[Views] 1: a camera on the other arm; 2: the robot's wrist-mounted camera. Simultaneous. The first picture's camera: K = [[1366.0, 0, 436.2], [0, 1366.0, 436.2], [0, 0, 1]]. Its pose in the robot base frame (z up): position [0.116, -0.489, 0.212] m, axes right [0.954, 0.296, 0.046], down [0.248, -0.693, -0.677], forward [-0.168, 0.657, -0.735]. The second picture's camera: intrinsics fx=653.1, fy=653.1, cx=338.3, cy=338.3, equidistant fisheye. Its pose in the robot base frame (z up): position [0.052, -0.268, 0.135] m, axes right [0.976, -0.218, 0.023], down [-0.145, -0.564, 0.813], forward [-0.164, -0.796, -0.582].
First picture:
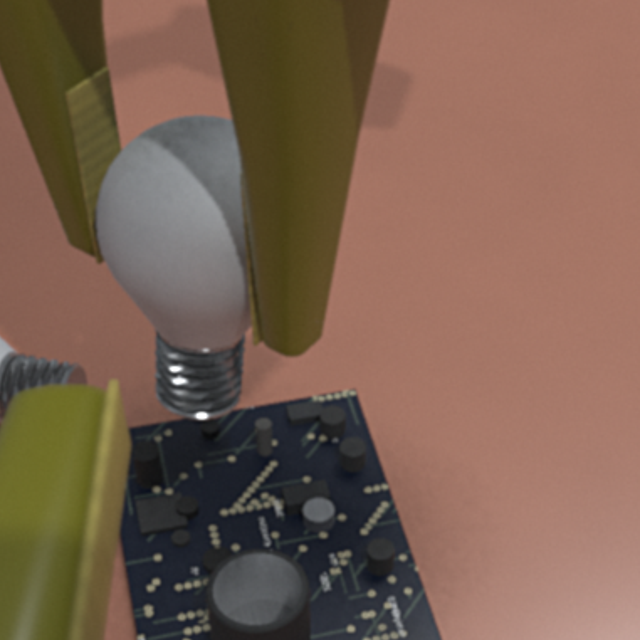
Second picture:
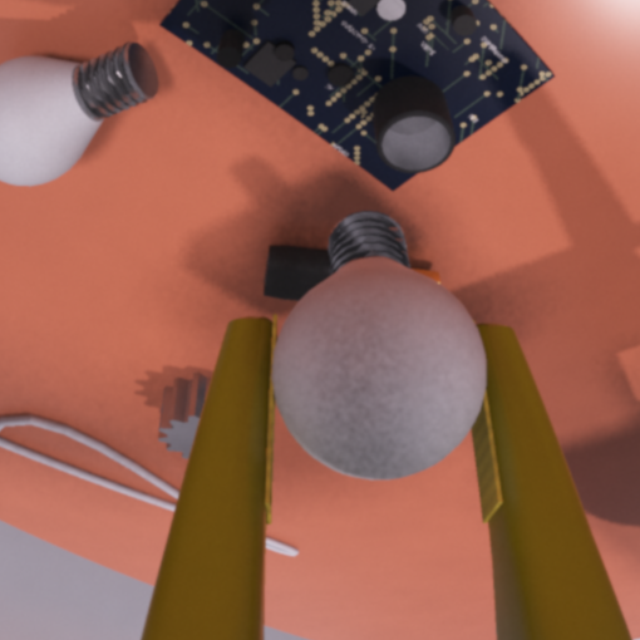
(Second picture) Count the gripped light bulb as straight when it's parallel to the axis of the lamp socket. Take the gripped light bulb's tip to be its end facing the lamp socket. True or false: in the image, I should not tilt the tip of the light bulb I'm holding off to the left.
True
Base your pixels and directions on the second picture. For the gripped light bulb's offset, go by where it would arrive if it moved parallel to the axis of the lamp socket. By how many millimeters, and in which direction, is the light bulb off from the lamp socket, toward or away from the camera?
8 mm toward the camera
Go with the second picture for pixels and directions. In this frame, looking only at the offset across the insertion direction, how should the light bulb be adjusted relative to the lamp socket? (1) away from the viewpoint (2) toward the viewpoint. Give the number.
1
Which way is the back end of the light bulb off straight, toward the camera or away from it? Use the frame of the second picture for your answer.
Toward the camera, by 10°.
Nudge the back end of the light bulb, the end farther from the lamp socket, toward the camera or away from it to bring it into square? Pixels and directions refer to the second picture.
Away from it
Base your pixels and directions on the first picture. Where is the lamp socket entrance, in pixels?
(257, 588)
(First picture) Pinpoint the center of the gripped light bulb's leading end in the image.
(198, 395)
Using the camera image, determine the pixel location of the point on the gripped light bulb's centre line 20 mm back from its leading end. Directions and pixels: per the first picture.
(201, 290)
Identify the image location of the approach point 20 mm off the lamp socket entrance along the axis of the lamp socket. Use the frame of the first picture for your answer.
(251, 515)
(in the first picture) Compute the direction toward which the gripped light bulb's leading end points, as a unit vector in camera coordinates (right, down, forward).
[-0.13, 0.77, 0.62]
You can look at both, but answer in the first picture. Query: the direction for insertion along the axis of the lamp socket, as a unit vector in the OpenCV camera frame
[-0.05, 0.68, 0.73]
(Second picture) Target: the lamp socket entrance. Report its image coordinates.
(416, 144)
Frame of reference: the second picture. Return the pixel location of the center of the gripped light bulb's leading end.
(366, 240)
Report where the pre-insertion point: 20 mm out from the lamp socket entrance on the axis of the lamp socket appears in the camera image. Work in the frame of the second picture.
(426, 203)
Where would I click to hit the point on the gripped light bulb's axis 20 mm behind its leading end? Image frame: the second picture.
(374, 316)
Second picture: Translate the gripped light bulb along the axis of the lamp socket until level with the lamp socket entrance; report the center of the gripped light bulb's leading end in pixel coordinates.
(358, 123)
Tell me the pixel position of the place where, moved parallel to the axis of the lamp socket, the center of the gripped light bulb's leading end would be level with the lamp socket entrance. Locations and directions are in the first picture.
(215, 535)
